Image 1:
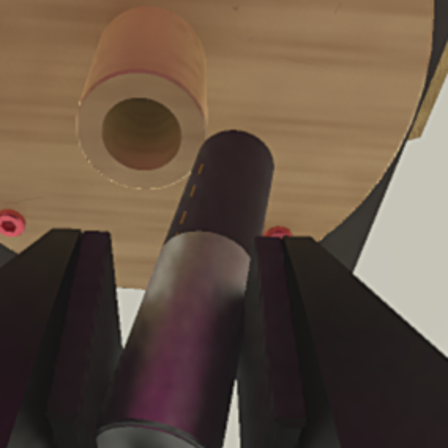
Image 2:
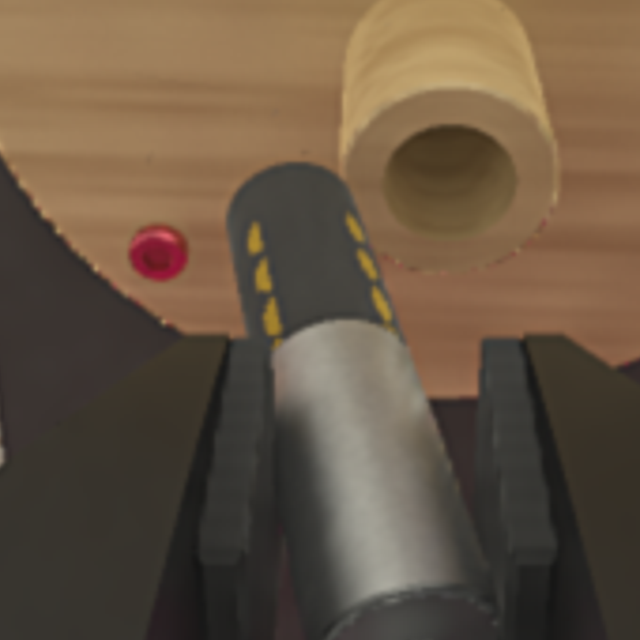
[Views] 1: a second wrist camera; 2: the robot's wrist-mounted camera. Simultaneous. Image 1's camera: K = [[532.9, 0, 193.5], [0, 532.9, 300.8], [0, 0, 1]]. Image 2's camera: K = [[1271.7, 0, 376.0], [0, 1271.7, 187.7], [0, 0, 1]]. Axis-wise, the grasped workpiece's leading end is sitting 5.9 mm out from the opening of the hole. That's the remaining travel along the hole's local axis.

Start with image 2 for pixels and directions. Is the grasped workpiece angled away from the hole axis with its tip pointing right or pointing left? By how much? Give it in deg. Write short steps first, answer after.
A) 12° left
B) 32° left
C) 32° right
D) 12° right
Tip at (290, 216)
30 mm back along its center line: (360, 473)
If it were straight, that would be at (260, 476)
The difference has a component of 99.6 px right
At about 16.72 px/mm, that's 99.6 / 16.72 = 6.0 mm
Its tail end leans asin(6.0 / 30) = 12° that way, so its tip points left
Answer: A
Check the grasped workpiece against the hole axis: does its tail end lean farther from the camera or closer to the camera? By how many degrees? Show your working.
If it were straight, the grasped workpiece would be seen about 31° from end-on
It's seen about 32° from end-on
Its tail end leans 32 - 31 = 1° farther from the camera, so its tip points closer to the camera
Answer: 1° farther
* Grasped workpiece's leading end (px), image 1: (235, 164)
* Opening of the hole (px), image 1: (141, 136)
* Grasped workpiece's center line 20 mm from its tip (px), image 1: (208, 261)
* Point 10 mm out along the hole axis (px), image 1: (136, 176)
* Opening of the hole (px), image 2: (449, 184)
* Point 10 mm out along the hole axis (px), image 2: (455, 247)
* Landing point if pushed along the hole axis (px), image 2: (295, 180)
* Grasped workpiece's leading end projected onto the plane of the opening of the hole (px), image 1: (233, 141)
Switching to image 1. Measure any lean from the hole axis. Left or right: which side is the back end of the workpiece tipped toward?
Left
